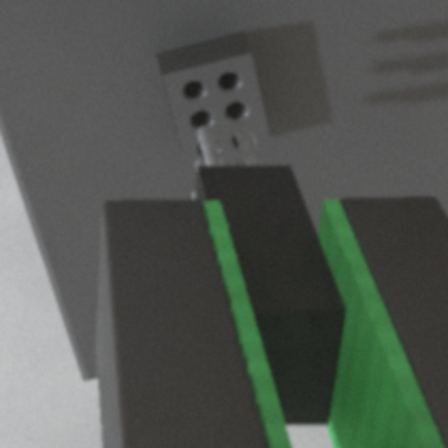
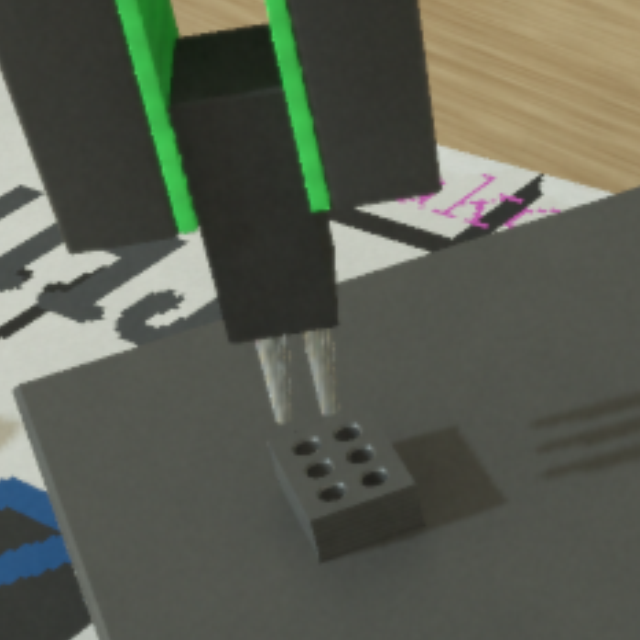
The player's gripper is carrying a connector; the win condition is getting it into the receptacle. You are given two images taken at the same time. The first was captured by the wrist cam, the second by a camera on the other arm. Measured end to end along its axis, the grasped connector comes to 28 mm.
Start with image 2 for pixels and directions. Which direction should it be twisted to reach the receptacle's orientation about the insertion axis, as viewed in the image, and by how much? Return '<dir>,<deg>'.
counterclockwise,16

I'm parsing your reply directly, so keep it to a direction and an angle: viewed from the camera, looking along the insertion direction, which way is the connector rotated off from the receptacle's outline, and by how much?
clockwise 16°

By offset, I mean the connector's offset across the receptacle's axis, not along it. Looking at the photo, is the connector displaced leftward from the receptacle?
Yes

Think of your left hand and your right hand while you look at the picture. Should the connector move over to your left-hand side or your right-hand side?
It should move over to the right-hand side.

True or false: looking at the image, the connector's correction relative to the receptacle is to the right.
True
